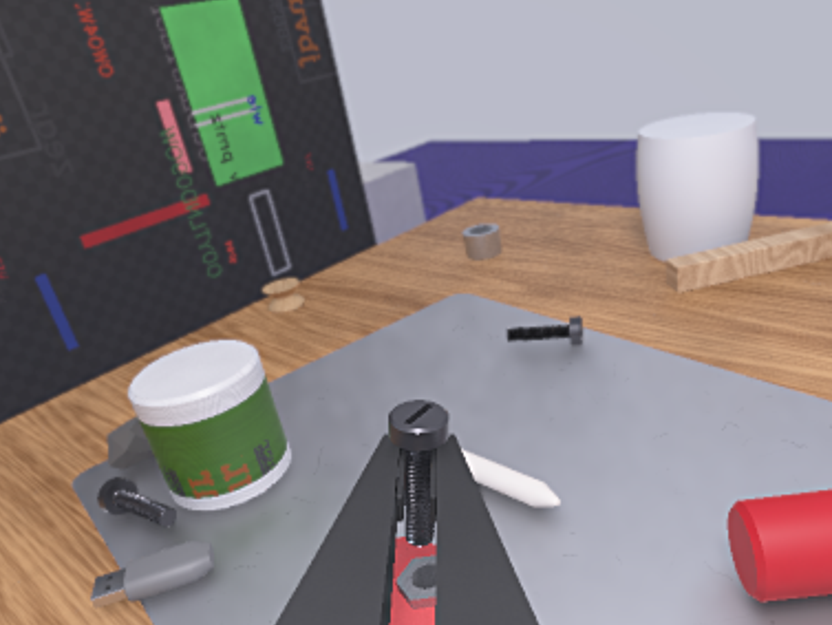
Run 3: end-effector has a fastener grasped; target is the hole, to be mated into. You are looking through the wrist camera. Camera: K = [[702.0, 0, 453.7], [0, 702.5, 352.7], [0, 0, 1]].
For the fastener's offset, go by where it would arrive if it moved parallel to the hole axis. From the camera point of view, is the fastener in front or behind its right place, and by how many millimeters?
Behind, 10.7 mm
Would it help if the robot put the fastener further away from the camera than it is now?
No
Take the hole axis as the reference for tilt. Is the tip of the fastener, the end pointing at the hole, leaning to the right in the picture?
No
